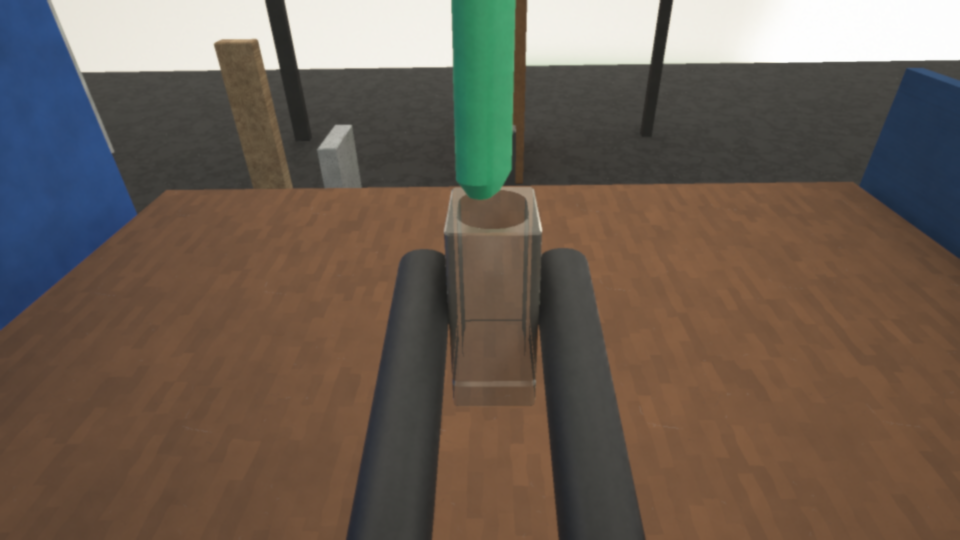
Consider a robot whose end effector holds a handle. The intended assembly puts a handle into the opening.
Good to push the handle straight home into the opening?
No. Roll the handle 25.0 degrees counterclockwise, as seen from its rear end. Then push it straight in.
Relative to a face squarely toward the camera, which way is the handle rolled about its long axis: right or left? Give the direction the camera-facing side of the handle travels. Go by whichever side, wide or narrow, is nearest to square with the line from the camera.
left
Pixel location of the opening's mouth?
x=492, y=207
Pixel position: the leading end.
x=484, y=192
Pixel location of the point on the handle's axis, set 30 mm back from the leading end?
x=484, y=35
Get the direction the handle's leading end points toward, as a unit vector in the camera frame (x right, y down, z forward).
[0.00, 0.87, 0.48]
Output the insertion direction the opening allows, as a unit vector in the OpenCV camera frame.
[0.01, 0.88, 0.48]
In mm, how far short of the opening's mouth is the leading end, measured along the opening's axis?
3 mm
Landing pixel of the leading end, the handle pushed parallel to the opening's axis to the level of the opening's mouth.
x=484, y=206
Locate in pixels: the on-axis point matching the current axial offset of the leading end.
x=492, y=193
